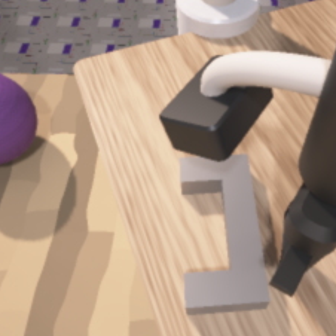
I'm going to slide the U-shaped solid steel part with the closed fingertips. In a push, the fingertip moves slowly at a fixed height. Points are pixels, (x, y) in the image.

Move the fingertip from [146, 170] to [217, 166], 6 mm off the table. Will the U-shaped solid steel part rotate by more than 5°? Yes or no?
Yes
